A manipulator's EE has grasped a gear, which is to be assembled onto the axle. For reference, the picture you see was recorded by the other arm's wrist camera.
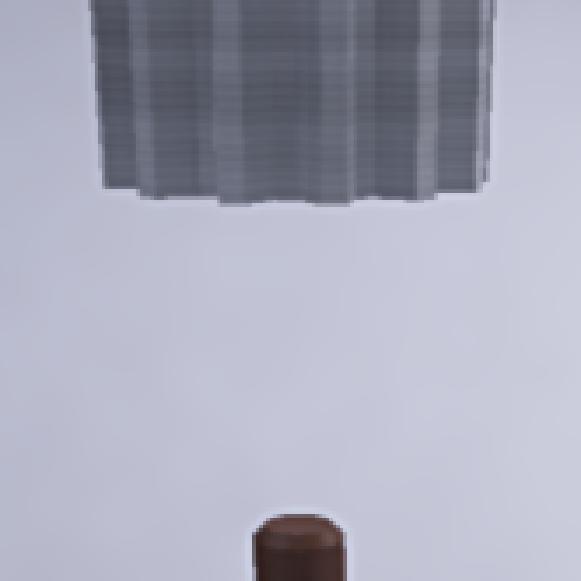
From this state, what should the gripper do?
It's lined up and straight, so push it straight on.
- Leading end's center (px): (295, 181)
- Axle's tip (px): (298, 524)
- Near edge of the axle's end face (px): (298, 534)
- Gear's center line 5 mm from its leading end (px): (294, 77)
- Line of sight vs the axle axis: 73°
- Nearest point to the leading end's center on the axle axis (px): (293, 181)
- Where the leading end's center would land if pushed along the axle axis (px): (300, 524)
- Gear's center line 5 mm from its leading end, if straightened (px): (294, 77)
